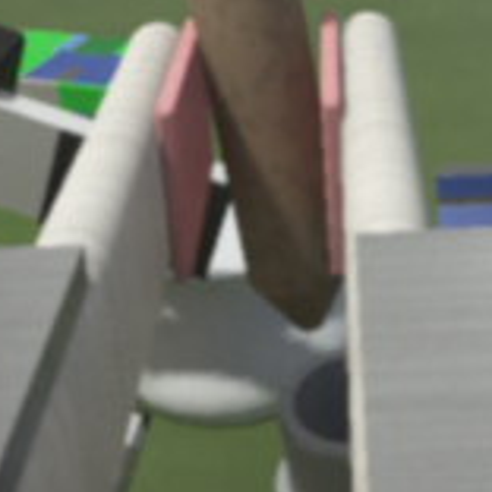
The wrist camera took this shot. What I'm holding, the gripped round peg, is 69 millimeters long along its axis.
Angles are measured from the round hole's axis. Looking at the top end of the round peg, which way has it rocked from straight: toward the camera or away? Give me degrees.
Away from the camera, 7°
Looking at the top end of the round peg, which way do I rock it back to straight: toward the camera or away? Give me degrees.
Toward the camera, 7°
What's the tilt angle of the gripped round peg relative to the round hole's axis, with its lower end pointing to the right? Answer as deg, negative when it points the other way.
3
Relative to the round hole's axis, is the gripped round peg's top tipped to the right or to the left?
Left
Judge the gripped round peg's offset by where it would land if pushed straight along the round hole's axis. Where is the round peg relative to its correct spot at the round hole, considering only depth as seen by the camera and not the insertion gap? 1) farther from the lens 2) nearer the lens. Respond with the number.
1
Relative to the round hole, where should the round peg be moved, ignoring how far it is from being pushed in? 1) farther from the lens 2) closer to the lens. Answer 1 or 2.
2
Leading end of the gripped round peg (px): (311, 325)
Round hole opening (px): (354, 396)
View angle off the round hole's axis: 50 deg
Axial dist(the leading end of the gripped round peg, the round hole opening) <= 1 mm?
No
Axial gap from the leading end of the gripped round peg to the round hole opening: 10.6 mm
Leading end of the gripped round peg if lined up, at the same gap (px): (347, 338)
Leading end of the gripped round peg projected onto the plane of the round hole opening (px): (319, 382)
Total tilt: 7 deg
